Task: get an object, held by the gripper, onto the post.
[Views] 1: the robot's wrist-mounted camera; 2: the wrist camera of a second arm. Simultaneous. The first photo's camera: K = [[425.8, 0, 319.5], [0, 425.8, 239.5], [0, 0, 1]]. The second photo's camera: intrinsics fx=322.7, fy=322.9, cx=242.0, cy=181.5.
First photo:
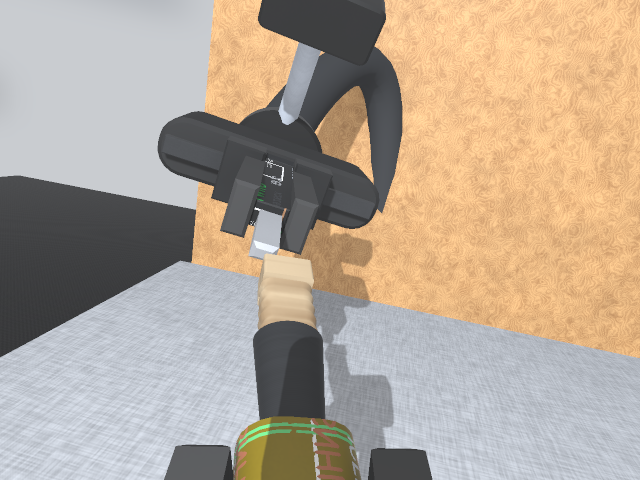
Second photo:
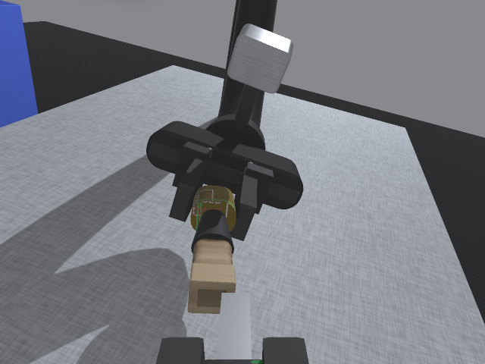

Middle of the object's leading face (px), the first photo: (284, 272)
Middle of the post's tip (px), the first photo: (263, 254)
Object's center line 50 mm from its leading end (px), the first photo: (290, 385)
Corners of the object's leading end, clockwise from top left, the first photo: (264, 252), (311, 259), (302, 291), (257, 285)
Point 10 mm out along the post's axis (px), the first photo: (260, 269)
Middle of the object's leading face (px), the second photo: (211, 298)
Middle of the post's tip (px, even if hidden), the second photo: (235, 297)
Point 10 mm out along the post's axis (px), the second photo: (236, 279)
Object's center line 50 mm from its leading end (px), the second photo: (213, 233)
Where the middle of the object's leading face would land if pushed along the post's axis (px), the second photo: (210, 304)
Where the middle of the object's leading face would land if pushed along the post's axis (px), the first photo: (284, 268)
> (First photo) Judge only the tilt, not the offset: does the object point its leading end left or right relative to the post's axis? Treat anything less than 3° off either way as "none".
Left
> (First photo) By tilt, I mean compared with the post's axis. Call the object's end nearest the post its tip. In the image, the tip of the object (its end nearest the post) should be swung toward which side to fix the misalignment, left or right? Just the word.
right
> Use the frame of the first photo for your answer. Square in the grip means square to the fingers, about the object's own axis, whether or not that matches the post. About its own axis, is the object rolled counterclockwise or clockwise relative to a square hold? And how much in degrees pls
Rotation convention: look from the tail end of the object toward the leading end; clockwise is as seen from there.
Clockwise, 12.7°
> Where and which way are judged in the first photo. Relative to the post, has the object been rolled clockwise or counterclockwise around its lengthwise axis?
Counterclockwise
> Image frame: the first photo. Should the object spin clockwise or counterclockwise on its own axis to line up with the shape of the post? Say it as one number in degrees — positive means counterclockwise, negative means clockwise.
-6.4
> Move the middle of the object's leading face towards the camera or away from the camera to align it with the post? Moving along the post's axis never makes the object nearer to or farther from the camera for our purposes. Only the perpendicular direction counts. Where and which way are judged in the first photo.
Towards
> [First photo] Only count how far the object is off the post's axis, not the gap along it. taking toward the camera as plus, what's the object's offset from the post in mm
-4.7 mm
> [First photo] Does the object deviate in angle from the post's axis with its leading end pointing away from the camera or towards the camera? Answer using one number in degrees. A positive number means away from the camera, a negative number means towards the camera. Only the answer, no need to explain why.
-1.5
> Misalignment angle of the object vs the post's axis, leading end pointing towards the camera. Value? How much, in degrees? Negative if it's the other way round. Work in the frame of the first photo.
1.5
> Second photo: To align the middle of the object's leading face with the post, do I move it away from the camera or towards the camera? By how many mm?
Towards, 3.7 mm
